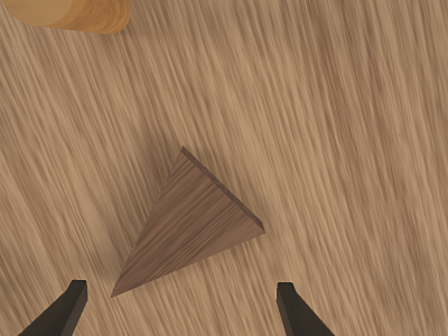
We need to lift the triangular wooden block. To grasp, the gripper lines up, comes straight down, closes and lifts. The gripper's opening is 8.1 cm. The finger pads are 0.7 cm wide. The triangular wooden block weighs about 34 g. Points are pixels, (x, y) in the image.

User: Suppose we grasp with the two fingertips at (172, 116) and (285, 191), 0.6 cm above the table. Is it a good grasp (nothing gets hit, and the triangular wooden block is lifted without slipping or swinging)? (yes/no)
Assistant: no
